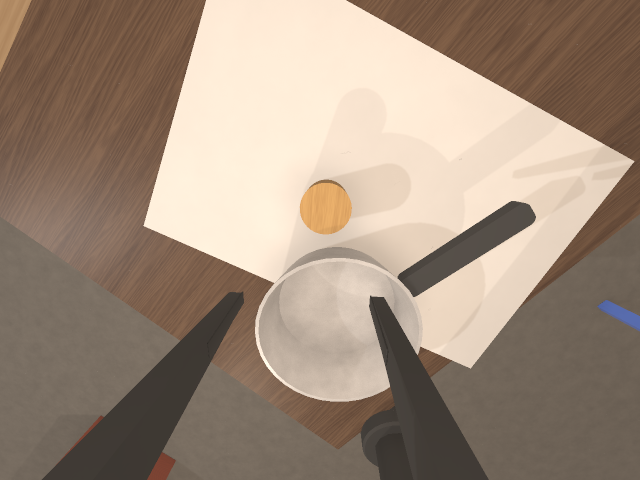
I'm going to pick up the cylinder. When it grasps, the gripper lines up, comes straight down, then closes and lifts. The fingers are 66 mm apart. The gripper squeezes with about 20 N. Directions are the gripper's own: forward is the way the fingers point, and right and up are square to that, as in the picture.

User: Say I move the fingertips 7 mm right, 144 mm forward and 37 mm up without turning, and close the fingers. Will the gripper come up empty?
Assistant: No.
